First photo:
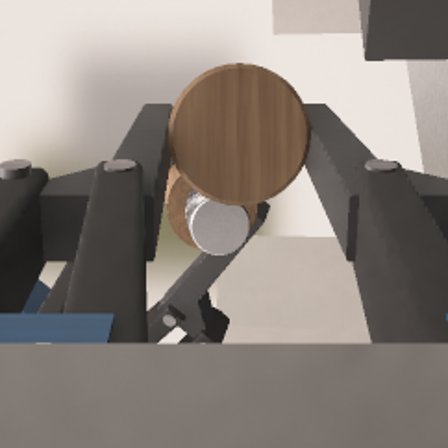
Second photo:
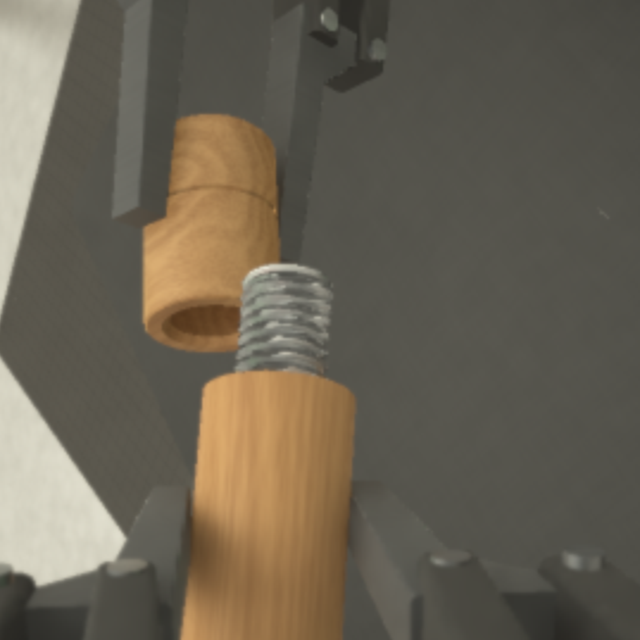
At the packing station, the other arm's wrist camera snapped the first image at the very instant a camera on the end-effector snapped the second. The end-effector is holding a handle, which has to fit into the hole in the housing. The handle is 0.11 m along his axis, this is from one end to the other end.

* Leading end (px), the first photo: (220, 226)
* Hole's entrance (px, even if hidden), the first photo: (231, 125)
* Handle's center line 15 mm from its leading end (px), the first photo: (214, 211)
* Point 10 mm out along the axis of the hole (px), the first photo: (230, 123)
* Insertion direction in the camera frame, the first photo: [0.00, 0.02, -1.00]
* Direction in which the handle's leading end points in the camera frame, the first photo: [0.09, 0.09, -0.99]
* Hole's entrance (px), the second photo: (213, 327)
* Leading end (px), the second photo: (287, 283)
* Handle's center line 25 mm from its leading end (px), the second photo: (277, 421)
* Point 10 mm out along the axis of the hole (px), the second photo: (215, 374)
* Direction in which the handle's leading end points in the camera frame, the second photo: [0.08, -0.98, 0.21]
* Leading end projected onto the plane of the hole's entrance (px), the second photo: (287, 274)
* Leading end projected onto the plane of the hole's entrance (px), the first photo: (220, 227)
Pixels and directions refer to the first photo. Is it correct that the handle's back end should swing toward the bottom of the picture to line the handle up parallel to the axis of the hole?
Yes
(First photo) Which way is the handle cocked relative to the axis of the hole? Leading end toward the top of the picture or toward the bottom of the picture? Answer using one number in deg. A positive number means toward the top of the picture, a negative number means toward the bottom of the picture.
-3.8
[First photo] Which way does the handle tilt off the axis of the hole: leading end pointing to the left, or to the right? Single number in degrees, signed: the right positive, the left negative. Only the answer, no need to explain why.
5.1
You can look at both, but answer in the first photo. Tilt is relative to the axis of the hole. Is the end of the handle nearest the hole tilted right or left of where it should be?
right
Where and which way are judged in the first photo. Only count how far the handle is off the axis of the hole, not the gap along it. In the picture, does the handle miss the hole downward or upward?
It misses downward in the picture.
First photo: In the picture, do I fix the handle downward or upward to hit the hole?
Fix it upward in the picture.
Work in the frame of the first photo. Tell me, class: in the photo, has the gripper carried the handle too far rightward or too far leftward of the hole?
It has carried it too far leftward.
